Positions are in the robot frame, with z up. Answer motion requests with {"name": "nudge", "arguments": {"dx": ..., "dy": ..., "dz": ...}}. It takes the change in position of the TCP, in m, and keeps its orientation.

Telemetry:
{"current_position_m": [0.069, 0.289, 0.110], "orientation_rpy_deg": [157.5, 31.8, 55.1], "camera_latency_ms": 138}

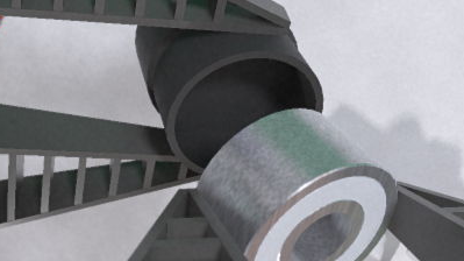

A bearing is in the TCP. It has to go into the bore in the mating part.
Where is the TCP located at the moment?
[0.069, 0.289, 0.110]
